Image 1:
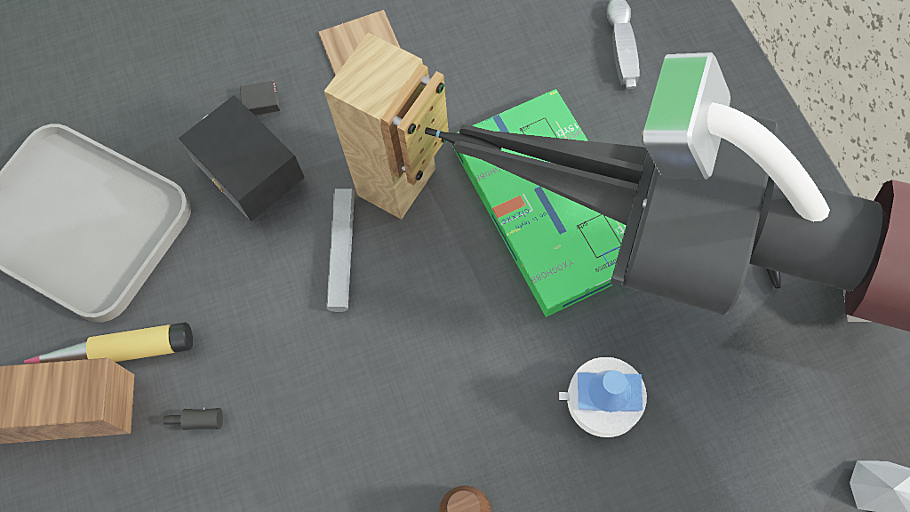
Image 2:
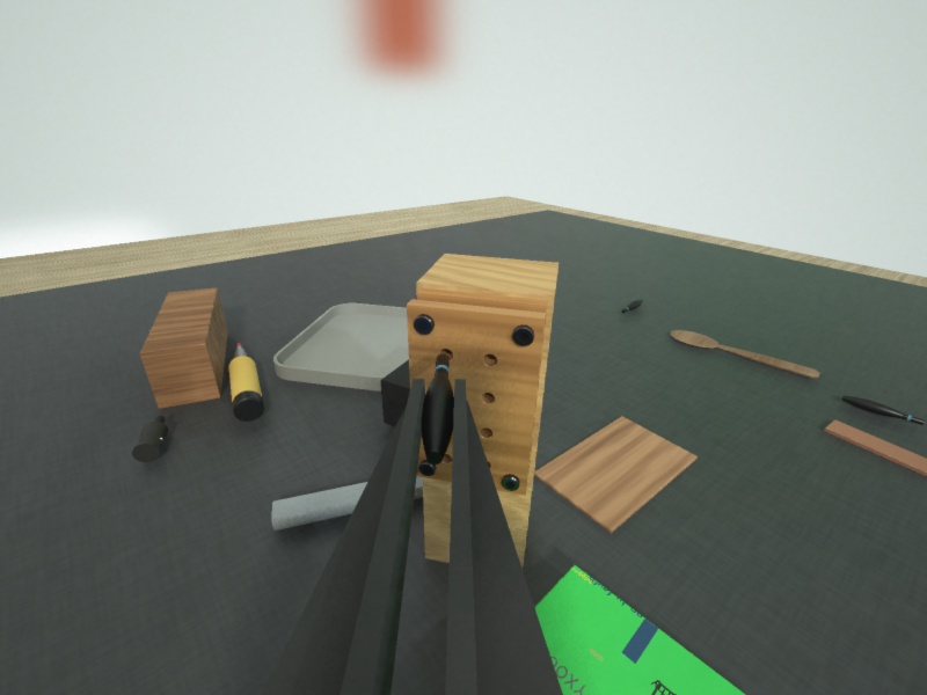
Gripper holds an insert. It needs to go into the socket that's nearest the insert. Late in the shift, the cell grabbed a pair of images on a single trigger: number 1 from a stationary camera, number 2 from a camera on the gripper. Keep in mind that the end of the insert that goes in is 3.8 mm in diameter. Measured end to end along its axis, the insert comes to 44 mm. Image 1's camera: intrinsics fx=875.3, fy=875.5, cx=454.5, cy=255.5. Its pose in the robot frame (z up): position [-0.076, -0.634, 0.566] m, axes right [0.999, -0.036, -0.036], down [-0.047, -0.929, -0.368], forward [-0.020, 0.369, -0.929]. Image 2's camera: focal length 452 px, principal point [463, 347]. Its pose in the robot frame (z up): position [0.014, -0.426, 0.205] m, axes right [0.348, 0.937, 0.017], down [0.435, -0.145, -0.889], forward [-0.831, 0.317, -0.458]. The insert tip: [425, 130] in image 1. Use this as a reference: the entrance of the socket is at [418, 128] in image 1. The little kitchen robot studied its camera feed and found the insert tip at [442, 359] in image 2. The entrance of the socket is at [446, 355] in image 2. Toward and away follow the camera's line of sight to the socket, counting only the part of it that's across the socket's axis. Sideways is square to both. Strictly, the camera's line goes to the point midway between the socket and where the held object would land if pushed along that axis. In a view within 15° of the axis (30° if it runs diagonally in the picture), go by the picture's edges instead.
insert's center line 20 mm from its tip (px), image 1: [459, 139]
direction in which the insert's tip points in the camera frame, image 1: [-0.95, -0.28, 0.15]
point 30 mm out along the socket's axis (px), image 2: [415, 409]
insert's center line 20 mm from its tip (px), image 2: [439, 396]
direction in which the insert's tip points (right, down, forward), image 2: [0.00, -0.46, 0.89]
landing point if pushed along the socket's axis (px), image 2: [446, 351]
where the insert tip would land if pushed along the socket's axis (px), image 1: [418, 126]
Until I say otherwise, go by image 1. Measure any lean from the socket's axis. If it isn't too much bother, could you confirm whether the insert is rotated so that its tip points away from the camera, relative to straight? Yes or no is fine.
No
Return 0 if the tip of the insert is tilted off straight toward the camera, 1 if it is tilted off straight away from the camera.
0
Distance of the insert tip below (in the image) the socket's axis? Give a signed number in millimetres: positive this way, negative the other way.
-0.7
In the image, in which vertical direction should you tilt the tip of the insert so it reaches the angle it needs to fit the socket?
Up
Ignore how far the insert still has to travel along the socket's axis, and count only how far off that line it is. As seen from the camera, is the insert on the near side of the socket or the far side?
near
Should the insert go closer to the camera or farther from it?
Farther
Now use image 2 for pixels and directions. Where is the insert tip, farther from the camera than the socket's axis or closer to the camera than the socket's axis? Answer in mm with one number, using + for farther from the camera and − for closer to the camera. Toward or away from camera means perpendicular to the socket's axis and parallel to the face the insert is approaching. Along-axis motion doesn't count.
-1.2
